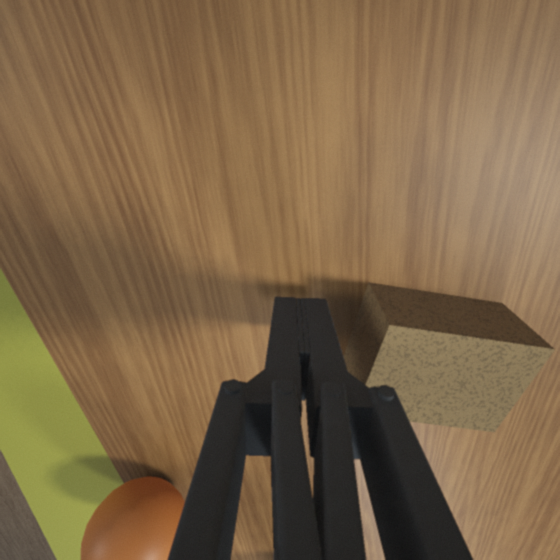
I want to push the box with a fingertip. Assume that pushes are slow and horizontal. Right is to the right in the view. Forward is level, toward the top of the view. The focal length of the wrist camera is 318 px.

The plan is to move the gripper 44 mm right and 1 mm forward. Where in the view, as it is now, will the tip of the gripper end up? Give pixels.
(395, 318)

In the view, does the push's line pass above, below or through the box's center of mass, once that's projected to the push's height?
Above it

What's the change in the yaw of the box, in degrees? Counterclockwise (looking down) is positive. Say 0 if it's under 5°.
-7

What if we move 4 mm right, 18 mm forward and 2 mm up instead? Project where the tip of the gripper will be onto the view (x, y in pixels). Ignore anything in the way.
(308, 287)

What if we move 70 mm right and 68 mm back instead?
(421, 420)

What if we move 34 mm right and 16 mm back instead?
(368, 348)

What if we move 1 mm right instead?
(302, 319)
